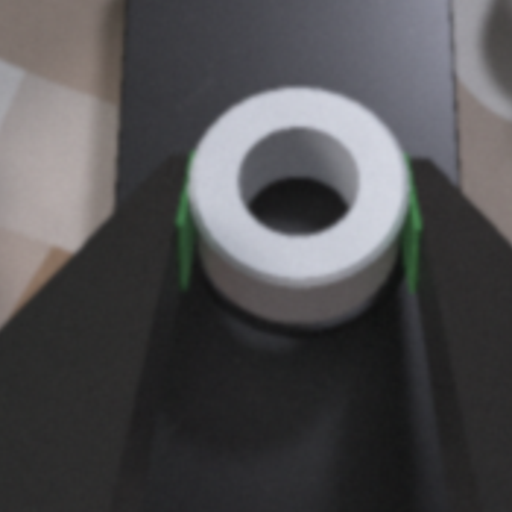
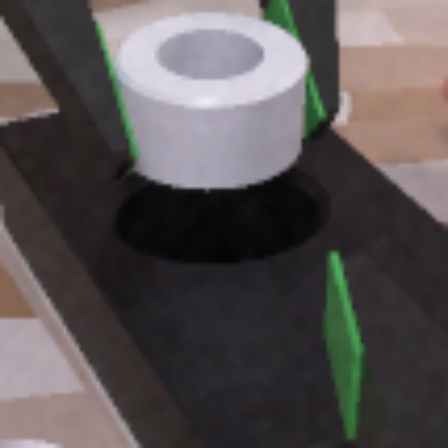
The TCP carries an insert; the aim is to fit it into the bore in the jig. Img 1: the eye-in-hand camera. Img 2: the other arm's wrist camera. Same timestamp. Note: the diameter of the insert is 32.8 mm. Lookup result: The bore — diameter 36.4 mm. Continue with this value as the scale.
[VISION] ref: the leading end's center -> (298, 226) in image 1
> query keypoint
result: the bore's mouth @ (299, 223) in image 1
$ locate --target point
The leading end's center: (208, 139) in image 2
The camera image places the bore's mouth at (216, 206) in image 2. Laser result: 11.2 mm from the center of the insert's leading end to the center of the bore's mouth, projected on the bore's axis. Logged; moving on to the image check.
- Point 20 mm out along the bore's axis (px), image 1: (301, 181)
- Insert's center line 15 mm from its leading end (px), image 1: (298, 185)
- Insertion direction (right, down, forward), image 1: [0.05, 0.33, 0.94]
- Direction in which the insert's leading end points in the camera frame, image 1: [0.05, 0.42, 0.91]
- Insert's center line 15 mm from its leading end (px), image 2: (209, 62)
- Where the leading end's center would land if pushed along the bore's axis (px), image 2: (209, 195)
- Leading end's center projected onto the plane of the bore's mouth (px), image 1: (297, 247)
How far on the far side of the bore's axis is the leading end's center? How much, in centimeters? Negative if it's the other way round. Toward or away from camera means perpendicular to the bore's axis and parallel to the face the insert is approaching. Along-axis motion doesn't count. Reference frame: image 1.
-0.4
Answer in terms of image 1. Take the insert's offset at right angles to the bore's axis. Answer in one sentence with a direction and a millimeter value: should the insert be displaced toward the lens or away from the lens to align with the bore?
It should be displaced 4 mm away from the lens.
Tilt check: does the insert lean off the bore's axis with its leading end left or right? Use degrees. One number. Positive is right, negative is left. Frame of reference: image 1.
0
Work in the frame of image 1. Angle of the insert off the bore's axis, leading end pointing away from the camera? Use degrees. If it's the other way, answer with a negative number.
-5
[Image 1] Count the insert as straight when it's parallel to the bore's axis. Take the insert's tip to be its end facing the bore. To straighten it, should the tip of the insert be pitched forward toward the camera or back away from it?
The tip should be pitched back away from the camera.
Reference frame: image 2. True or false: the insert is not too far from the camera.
False
